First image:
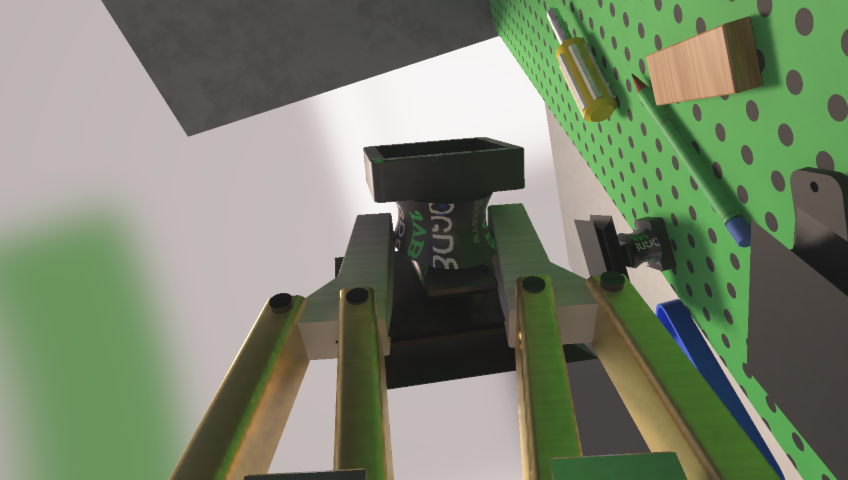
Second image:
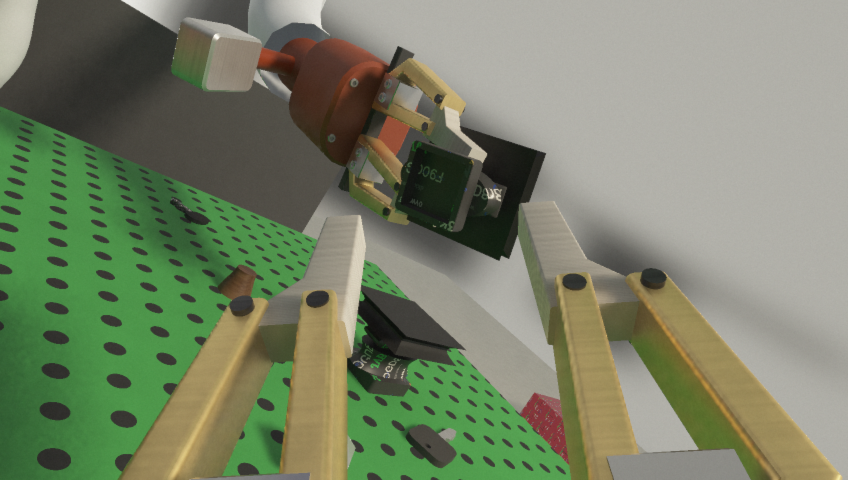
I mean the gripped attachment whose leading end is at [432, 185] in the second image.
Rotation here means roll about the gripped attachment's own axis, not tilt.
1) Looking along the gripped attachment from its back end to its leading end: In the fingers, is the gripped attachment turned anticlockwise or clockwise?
Clockwise

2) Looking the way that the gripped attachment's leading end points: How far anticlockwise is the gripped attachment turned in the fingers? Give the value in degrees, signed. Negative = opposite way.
-10

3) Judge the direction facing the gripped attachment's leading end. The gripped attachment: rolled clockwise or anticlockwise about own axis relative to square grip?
Anticlockwise

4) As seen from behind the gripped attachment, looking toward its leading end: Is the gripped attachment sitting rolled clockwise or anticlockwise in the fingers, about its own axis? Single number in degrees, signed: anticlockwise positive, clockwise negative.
-10

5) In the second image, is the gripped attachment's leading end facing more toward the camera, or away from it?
Toward
